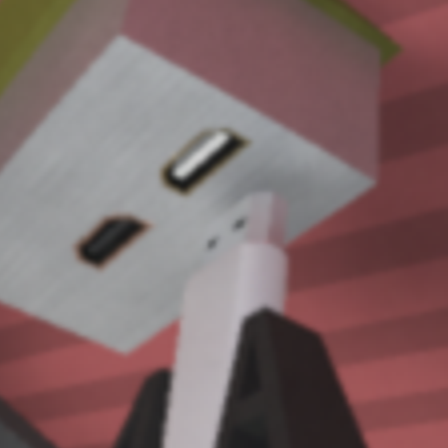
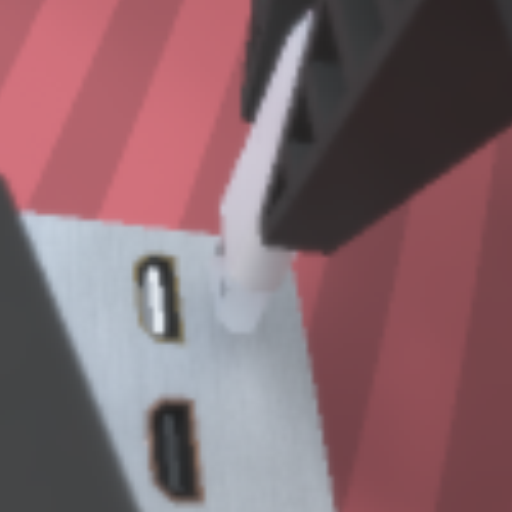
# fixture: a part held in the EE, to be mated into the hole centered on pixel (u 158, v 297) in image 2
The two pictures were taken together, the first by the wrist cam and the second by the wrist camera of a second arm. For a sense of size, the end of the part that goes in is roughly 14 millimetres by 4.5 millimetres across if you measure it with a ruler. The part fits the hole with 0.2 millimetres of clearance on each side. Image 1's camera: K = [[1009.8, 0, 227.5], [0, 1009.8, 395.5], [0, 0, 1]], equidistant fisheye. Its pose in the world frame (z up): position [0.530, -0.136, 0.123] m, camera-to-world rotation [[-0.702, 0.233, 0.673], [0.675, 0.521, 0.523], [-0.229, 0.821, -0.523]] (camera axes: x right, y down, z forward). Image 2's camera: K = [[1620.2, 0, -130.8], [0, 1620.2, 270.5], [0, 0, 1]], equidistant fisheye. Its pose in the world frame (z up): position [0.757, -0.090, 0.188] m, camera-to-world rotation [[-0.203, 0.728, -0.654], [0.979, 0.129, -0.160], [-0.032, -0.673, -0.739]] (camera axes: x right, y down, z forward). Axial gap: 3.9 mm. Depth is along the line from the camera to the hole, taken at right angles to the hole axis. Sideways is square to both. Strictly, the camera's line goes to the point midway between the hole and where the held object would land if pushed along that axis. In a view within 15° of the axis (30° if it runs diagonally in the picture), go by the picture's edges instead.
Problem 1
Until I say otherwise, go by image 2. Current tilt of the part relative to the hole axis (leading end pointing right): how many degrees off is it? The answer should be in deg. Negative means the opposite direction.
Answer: -1
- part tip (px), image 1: (242, 215)
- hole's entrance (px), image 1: (199, 160)
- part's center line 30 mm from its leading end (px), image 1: (219, 415)
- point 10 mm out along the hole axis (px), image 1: (189, 220)
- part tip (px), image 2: (229, 292)
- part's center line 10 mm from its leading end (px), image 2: (252, 240)
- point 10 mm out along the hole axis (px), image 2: (177, 245)
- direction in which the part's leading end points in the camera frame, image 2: [-0.13, 0.66, 0.74]
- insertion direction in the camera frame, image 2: [-0.12, 0.66, 0.74]
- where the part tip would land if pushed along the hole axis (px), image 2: (220, 311)
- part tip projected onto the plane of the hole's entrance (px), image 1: (245, 192)
